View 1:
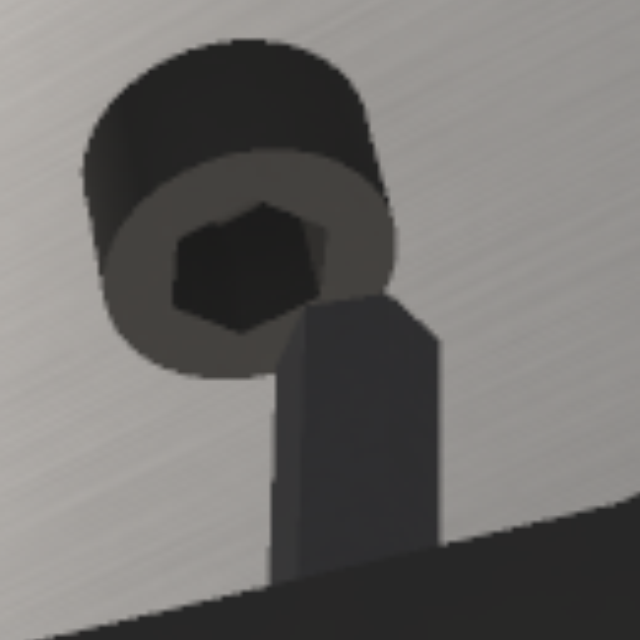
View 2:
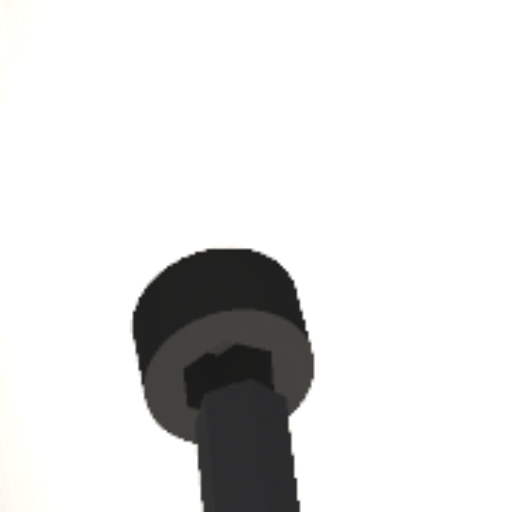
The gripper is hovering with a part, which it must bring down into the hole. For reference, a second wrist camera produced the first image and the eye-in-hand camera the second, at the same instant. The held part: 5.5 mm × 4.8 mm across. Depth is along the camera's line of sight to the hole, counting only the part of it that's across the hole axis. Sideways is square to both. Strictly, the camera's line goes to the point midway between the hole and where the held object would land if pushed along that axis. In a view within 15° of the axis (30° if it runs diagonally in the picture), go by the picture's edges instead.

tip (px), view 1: (357, 345)
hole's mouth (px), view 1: (248, 268)
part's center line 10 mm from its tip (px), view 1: (354, 541)
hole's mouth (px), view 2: (228, 379)
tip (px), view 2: (239, 407)
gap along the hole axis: 0.67 cm
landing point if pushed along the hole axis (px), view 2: (224, 339)
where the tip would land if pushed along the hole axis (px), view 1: (328, 227)
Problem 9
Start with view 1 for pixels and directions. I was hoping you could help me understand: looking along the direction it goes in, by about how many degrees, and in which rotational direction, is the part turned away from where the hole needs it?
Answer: 16° clockwise
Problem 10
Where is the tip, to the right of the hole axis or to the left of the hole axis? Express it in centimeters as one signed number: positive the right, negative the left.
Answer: 0.30
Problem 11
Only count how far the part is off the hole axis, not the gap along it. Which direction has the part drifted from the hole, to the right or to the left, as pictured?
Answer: It has drifted to the right.
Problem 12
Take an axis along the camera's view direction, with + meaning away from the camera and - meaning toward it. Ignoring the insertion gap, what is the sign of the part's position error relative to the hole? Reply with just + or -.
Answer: -
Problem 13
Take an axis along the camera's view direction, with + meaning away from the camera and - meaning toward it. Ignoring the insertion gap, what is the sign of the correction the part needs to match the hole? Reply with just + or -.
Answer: +
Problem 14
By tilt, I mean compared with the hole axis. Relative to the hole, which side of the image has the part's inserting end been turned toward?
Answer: Right
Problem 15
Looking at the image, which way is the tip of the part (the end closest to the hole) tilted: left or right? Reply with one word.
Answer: right
